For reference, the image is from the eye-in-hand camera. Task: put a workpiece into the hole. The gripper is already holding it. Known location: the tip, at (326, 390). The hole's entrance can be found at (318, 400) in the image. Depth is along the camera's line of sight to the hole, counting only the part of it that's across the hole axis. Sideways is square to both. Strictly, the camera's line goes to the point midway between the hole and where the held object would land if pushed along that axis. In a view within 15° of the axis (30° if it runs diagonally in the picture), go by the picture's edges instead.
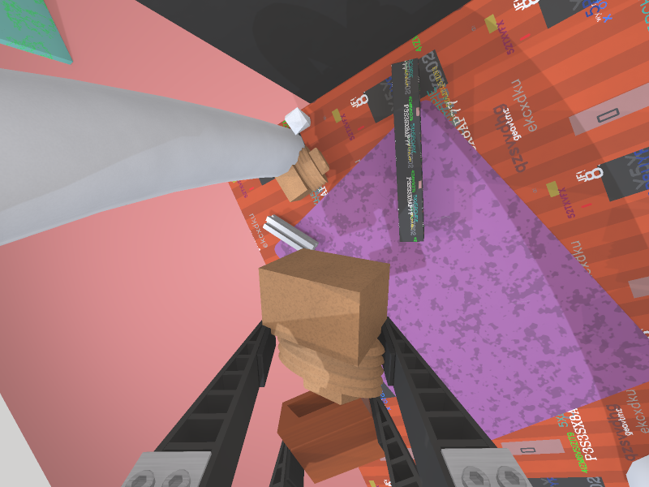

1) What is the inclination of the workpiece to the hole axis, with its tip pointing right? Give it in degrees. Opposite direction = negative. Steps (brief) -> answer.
Tip at (326, 390)
50 mm back along its center line: (325, 301)
If it were straight, that would be at (276, 313)
The difference has a component of 46.1 px right
At about 2.21 px/mm, that's 46.1 / 2.21 = 20.9 mm
Its tail end leans asin(20.9 / 50) = 25° that way, so its tip points left
So: -25

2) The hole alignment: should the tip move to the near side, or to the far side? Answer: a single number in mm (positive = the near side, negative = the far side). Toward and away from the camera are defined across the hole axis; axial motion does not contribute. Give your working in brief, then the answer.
Tip at (326, 390), hole at (318, 400)
Gap along the axis ≈ 13.1 mm
Pushed straight in, it lands at (337, 409)
Its miss has a component of 19.5 px to the near side
Scale that way ≈ 1.32 px/mm
Offset = 19.5 / 1.32 = 14.8 mm
So: -14.8

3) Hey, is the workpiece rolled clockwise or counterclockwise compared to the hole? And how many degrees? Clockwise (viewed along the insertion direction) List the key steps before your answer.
Across its tip, its midline runs from (300, 379) to (354, 403)
Matched to the hole, that would run from (295, 391) to (356, 390)
So it's rolled about 30° clockwise
So: 30 deg clockwise
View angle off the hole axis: 51 deg
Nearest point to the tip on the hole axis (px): (307, 383)
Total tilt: 27 deg
